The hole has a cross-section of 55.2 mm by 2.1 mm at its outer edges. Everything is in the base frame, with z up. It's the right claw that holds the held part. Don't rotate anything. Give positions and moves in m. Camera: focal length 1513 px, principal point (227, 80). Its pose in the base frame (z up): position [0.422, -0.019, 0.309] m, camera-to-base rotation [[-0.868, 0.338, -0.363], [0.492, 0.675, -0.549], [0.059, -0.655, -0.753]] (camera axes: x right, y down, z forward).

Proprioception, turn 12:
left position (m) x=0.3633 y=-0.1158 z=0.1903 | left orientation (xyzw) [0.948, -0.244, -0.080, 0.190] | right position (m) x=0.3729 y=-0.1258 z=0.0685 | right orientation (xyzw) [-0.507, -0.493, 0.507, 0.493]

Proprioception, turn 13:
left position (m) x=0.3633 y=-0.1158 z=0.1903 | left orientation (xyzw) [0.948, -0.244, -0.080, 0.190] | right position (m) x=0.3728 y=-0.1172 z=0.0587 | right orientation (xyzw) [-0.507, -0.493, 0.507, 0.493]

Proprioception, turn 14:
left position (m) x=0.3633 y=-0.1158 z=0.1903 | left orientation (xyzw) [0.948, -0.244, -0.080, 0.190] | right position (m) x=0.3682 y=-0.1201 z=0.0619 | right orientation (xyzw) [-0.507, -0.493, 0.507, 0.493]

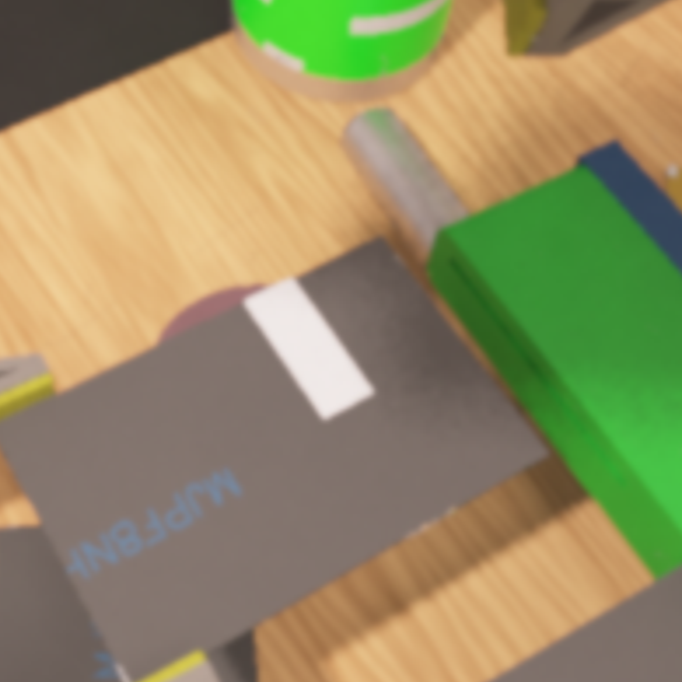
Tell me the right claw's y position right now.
-0.1201
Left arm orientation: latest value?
[0.948, -0.244, -0.080, 0.190]
